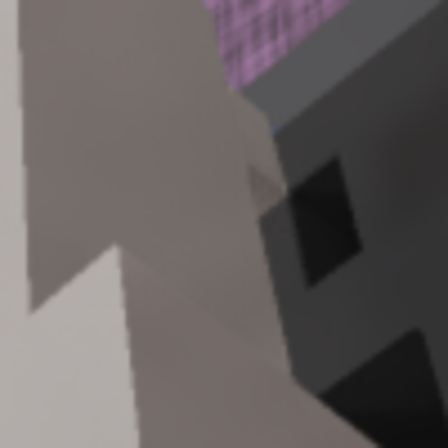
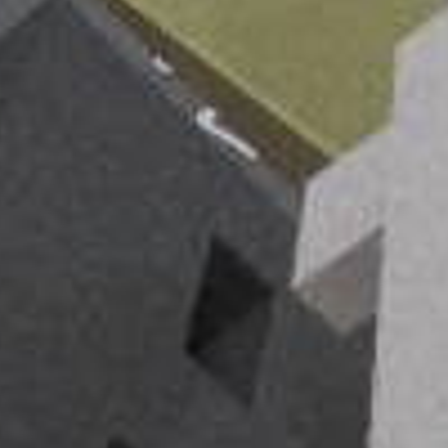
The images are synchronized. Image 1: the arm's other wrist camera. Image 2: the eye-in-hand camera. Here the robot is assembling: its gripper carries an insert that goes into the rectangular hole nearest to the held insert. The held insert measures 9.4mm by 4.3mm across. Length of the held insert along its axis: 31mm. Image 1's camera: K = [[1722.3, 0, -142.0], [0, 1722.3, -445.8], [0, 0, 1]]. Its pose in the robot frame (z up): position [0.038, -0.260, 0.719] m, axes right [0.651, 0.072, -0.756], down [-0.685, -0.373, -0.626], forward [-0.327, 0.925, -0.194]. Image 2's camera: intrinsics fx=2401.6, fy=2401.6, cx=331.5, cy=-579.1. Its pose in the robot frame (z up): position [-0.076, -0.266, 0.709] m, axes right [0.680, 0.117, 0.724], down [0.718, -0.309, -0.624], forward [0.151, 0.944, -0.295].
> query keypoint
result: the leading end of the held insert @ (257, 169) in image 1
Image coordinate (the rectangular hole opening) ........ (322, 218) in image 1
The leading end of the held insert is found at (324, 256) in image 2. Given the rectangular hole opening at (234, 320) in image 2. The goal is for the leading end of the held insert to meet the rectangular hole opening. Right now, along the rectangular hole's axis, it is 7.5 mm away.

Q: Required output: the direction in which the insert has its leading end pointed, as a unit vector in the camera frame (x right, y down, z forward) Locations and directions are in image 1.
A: [0.75, 0.64, 0.20]

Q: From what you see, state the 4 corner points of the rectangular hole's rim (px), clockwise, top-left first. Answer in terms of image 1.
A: (286, 190), (335, 152), (360, 248), (307, 287)

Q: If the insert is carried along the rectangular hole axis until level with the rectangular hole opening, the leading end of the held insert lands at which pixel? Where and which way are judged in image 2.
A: (233, 322)

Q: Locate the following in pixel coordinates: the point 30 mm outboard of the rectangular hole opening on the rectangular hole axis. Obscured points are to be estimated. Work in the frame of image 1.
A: (51, 6)

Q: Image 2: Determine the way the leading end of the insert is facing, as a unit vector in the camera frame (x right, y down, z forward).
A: [-0.73, 0.61, 0.29]

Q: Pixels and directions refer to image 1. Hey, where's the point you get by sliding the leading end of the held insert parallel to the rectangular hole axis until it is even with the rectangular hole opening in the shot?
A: (322, 220)

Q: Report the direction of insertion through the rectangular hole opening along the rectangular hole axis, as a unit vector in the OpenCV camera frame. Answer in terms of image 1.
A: [0.76, 0.63, 0.19]
